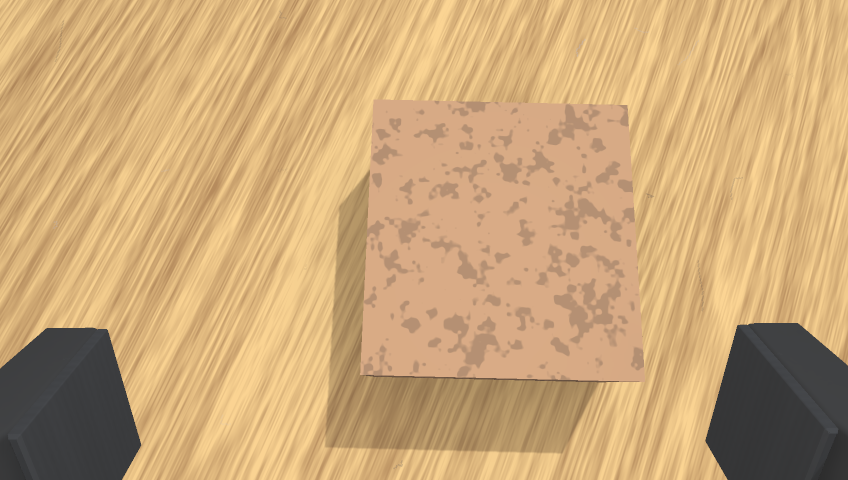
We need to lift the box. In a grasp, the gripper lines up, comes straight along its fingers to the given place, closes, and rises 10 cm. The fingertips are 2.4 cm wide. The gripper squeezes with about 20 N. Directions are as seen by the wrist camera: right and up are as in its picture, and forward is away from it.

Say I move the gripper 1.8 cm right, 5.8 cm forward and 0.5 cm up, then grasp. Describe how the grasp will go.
It's held firmly, and lifts cleanly.

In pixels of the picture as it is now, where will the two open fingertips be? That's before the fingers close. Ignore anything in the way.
(306, 312) and (674, 310)

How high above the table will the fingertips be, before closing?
1.5 cm

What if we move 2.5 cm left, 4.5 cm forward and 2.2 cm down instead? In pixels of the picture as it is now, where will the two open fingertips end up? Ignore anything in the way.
(116, 432) and (518, 429)

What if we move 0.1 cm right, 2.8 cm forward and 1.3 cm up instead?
(199, 293) and (656, 290)
